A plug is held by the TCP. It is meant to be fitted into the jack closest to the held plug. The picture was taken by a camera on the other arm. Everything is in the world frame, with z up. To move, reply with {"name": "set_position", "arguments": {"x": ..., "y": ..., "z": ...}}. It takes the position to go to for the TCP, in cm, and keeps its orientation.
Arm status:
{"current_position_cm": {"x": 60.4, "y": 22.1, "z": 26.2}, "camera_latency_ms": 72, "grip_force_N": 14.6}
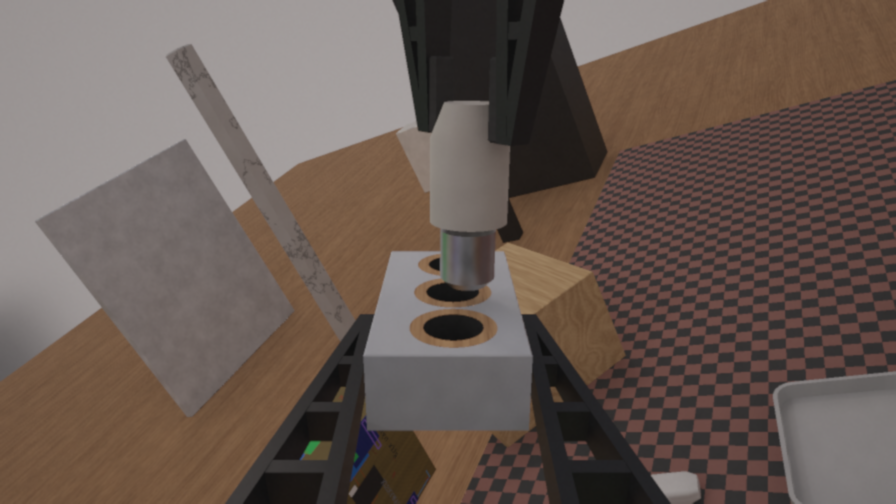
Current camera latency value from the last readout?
72 ms
